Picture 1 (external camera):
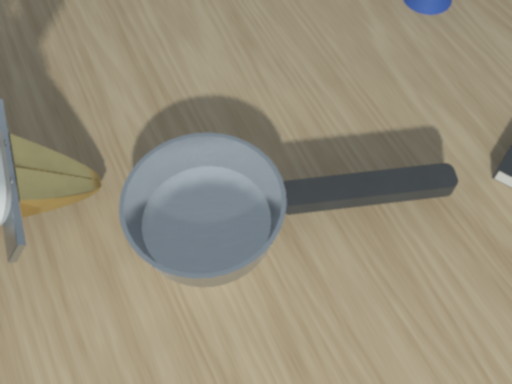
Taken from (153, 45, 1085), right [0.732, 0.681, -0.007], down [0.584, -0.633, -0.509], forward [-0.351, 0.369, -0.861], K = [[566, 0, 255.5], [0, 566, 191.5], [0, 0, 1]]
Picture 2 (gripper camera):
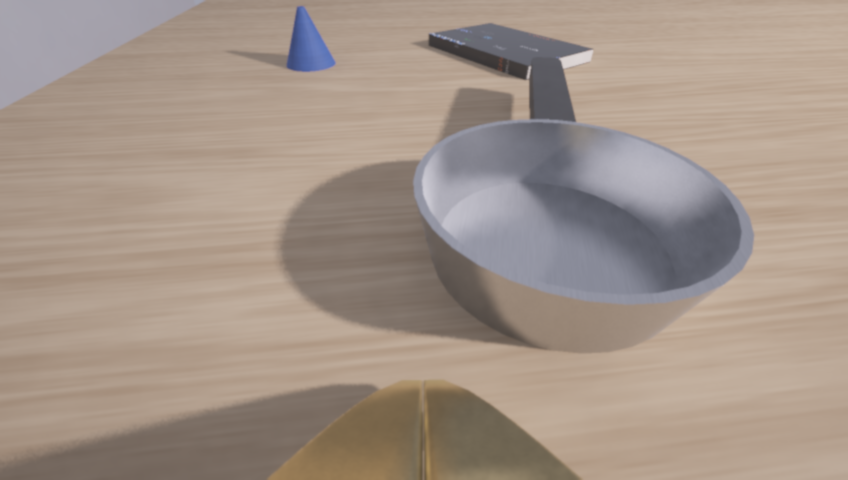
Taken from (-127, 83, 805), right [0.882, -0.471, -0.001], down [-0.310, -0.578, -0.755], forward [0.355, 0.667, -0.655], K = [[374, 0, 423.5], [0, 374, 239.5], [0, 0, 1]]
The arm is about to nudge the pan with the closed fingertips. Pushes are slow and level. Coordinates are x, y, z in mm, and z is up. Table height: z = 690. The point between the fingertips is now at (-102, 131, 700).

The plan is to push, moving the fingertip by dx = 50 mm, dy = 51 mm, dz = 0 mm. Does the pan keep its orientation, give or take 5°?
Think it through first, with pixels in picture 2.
The push goes from (422, 388) to (470, 237).
In picture 2, it goes mostly up.
The center of mass is at (553, 210). Projected to the push's height, it's at (552, 215).
The push's line passes left of the center of mass.
Pushing up, left of the center of mass, turns it clockwise.
Answer: No.

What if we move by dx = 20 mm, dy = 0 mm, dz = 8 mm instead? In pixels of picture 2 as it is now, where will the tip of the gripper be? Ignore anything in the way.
(480, 345)

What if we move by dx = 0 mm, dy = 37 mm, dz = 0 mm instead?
(374, 301)

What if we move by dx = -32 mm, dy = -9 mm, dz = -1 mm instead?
(329, 478)
